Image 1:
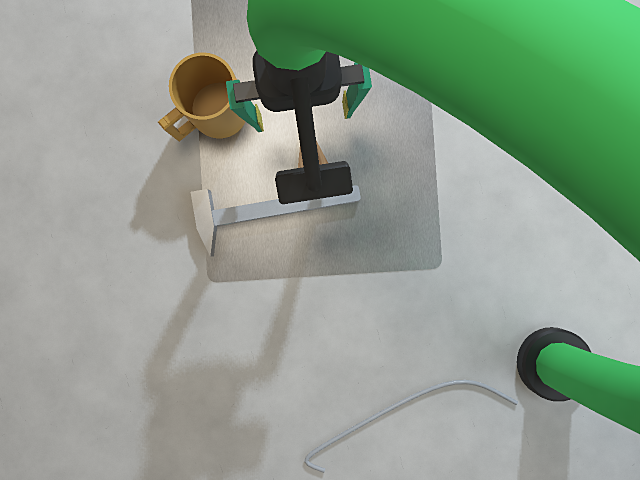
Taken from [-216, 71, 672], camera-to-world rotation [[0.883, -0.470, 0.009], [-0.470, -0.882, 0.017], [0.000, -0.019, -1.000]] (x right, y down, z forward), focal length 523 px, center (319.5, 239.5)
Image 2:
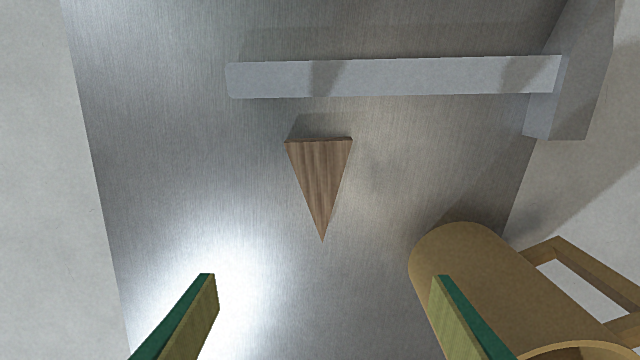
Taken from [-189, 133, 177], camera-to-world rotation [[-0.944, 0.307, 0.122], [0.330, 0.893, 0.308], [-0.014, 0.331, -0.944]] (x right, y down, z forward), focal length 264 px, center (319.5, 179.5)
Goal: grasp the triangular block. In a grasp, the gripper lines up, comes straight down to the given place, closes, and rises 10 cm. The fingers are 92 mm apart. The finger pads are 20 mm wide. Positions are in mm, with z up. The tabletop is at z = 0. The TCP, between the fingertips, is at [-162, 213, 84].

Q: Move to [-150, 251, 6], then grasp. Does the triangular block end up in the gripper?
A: No
